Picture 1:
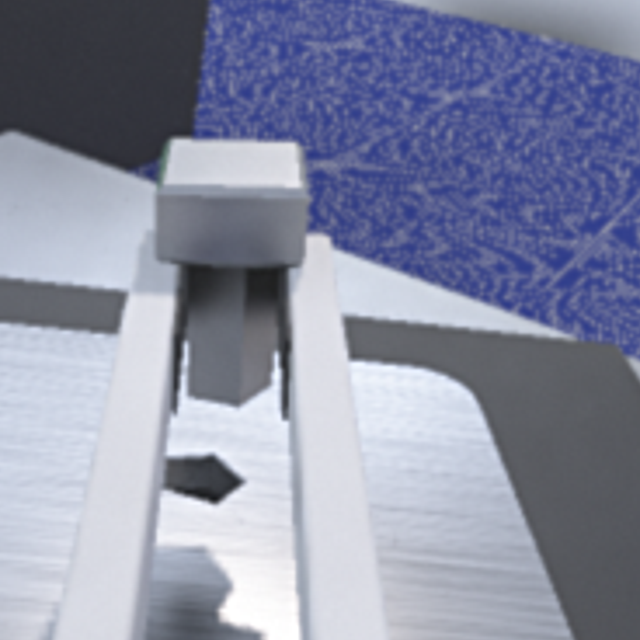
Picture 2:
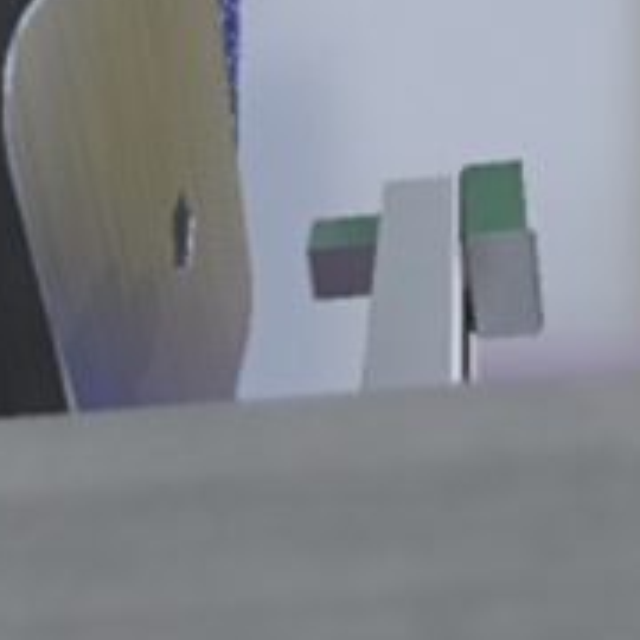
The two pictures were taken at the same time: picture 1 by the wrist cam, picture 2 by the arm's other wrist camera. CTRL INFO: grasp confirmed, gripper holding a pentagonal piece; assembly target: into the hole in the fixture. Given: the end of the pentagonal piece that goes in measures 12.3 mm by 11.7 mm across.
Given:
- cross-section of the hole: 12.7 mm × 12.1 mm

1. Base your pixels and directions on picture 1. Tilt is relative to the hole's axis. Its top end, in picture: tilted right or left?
left
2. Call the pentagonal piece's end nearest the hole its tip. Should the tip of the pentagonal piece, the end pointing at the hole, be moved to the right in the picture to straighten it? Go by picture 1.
No
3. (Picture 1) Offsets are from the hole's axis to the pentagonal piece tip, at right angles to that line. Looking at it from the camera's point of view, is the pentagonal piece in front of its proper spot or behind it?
front
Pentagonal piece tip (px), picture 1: [225, 386]
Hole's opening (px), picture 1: [201, 476]
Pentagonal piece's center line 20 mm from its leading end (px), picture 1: [230, 253]
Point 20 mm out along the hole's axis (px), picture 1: [218, 363]
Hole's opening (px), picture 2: [183, 232]
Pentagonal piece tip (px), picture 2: [314, 264]
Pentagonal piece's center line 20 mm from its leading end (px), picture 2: [450, 252]
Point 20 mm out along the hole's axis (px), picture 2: [316, 232]
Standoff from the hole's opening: 20.3 mm
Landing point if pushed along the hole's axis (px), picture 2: [174, 264]
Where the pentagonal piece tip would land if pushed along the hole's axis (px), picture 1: [207, 503]
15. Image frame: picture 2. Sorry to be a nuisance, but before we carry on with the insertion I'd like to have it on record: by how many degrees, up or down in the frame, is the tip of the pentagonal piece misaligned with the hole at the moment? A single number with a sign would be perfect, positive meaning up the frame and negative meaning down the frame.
-5.1°
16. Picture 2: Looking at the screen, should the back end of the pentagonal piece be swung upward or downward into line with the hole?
downward
